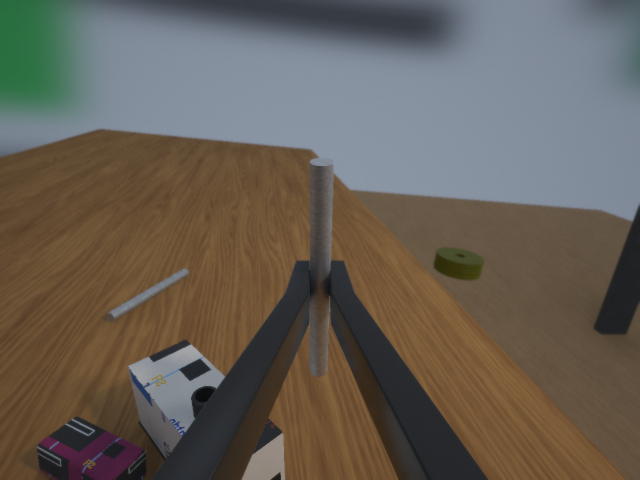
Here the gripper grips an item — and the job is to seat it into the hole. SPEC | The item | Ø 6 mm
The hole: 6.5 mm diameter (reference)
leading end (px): (318, 369)
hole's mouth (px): (204, 394)
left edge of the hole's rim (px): (194, 395)
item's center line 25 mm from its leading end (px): (319, 312)
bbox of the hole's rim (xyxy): [194, 387, 214, 402]
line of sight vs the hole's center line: 46.7 deg
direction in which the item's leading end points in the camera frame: [-0.01, 0.86, 0.51]
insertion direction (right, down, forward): [-0.01, 0.91, 0.42]
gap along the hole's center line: 6 mm
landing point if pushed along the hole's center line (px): (318, 383)
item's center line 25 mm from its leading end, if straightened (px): (319, 308)

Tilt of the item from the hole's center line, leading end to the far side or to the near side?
far side

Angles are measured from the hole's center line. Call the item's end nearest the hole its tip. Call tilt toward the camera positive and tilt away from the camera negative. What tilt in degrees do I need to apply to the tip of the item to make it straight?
+5.6°
